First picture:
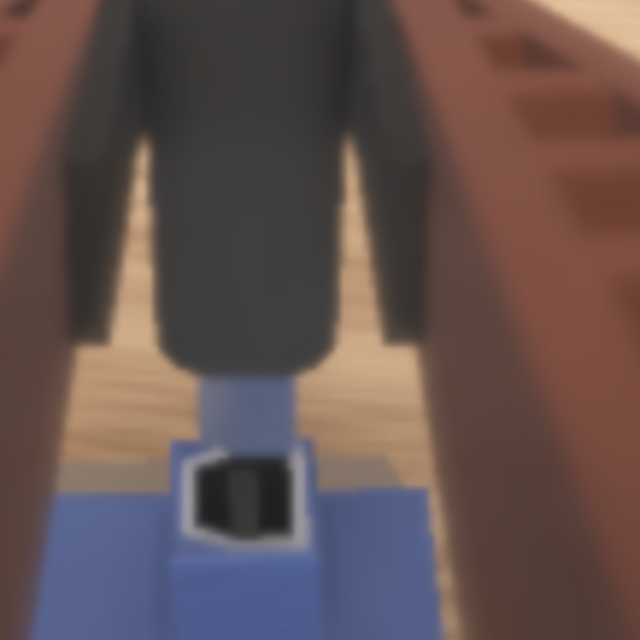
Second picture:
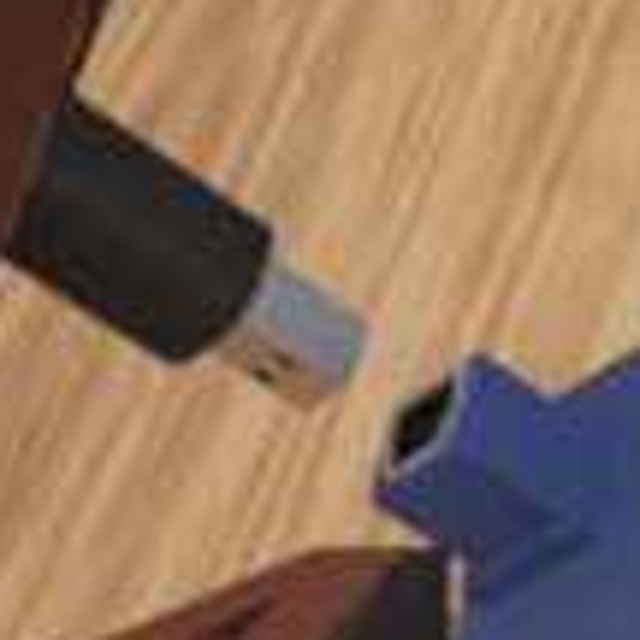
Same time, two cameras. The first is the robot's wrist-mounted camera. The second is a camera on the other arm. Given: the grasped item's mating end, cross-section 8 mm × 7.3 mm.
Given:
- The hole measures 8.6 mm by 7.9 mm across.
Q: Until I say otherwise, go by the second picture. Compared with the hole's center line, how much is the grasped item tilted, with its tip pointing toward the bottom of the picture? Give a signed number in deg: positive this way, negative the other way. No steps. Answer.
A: 0
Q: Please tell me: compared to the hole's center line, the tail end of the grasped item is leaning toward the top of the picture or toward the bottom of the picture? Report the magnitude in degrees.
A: 0°
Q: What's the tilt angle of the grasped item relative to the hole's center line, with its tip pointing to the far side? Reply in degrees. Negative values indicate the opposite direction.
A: -1
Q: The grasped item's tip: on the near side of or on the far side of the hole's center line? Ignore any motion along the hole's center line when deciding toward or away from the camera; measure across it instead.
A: Far side
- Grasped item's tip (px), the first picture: (246, 417)
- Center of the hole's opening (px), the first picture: (243, 496)
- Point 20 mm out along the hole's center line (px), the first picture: (239, 337)
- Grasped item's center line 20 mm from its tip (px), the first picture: (246, 238)
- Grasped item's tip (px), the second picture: (335, 371)
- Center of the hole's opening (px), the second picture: (421, 424)
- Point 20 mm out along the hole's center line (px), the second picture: (243, 306)
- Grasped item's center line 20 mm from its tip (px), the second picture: (147, 248)
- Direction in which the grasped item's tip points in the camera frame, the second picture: [0.70, 0.52, 0.49]
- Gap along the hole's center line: 9.4 mm
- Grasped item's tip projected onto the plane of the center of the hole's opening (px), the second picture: (416, 425)
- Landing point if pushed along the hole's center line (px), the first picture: (248, 487)
